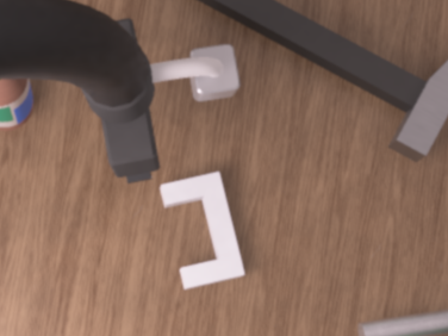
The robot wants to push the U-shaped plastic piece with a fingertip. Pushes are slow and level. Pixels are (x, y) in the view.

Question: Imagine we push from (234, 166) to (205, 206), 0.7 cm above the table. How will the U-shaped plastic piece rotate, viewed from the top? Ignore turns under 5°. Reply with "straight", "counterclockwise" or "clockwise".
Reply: counterclockwise
